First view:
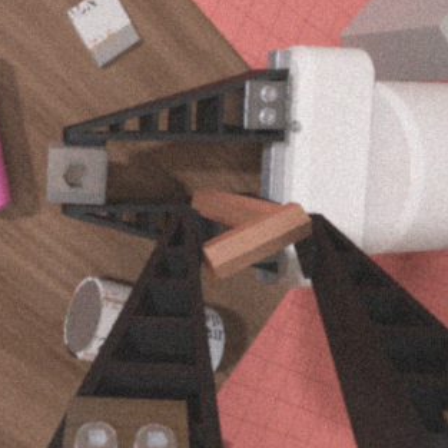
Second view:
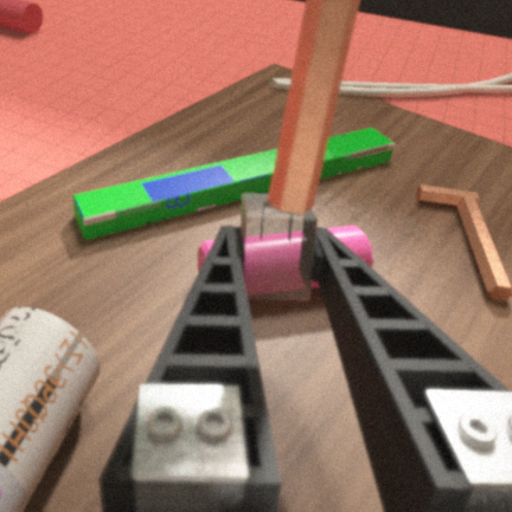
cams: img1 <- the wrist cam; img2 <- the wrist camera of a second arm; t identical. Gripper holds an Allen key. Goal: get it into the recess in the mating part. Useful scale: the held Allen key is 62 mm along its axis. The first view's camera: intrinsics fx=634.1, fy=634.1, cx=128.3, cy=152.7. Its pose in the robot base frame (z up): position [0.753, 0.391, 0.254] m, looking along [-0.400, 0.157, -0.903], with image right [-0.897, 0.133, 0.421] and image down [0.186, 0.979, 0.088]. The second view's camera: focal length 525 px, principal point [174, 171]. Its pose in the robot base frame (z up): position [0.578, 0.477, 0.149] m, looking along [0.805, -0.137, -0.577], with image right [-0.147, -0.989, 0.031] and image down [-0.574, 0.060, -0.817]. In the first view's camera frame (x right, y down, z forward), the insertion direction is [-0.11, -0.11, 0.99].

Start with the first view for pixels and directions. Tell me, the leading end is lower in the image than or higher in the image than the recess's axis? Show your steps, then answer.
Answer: Leading end at [203, 201], recess at [76, 176]
Gap along the axis ≈ 14.3 mm
Pushed straight in, it lands at [194, 194]
Its miss has a component of 19.7 px toward the bottom of the picture
Scale that way ≈ 2.96 px/mm
Offset = 19.7 / 2.96 = 6.7 mm
So: lower
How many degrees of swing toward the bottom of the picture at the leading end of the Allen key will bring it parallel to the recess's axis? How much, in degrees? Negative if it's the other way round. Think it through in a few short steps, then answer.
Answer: Leading end at [203, 201]
50 mm back along its center line: [270, 221]
If it were straight, that would be at [250, 239]
The difference has a component of 17.5 px toward the top of the picture
At about 4.12 px/mm, that's 17.5 / 4.12 = 4.2 mm
Its back end leans asin(4.2 / 50) = 5° that way, so its leading end points toward the bottom of the picture
So: -5
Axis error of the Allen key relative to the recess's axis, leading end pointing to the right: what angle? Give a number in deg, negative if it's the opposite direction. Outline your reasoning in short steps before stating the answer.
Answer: Leading end at [203, 201]
50 mm back along its center line: [270, 221]
If it were straight, that would be at [250, 239]
The difference has a component of 20.3 px to the right
At about 4.08 px/mm, that's 20.3 / 4.08 = 5.0 mm
Its back end leans asin(5.0 / 50) = 6° that way, so its leading end points to the left
So: -6
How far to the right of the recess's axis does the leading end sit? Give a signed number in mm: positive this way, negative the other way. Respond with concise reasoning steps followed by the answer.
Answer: Leading end at [203, 201], recess at [76, 176]
Gap along the axis ≈ 14.3 mm
Pushed straight in, it lands at [194, 194]
Its miss has a component of 117.5 px to the right
Scale that way ≈ 2.97 px/mm
Offset = 117.5 / 2.97 = 39.6 mm
So: 39.6
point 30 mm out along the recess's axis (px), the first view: [79, 191]
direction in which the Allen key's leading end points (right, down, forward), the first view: [-0.21, -0.02, 0.98]
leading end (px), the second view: [289, 206]
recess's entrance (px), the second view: [277, 205]
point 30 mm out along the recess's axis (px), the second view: [286, 97]
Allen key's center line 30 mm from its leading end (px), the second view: [321, 54]
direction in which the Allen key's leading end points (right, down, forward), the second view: [-0.10, 0.92, 0.38]
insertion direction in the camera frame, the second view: [-0.02, 0.96, 0.29]
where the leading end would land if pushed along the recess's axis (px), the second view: [284, 271]
